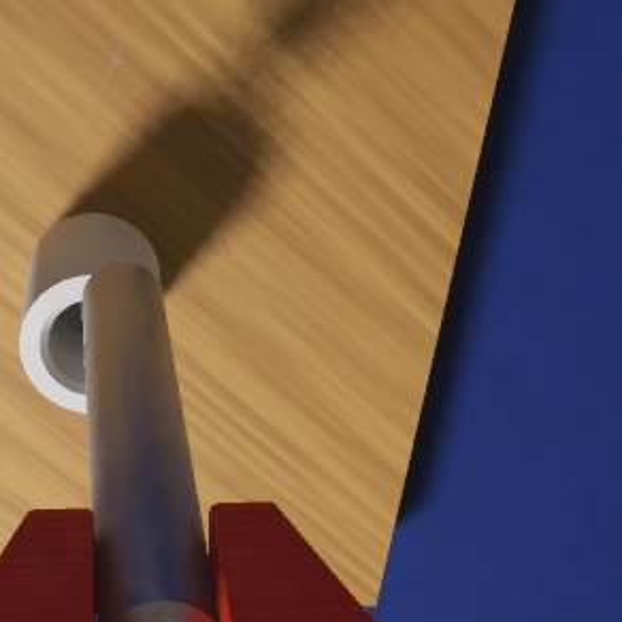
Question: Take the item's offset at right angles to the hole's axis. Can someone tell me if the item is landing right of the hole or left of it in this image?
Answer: It's landing right of it.
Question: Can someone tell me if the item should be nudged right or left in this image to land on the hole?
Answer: It should be nudged left.
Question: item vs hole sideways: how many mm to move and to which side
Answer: 4.4 mm, left
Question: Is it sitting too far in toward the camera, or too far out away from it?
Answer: Too far in toward the camera
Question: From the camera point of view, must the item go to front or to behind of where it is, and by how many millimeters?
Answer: To behind, 11.0 mm
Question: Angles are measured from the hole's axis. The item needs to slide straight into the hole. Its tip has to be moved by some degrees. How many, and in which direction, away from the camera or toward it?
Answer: 2 degrees, away from the camera.
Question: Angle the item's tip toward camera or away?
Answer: away
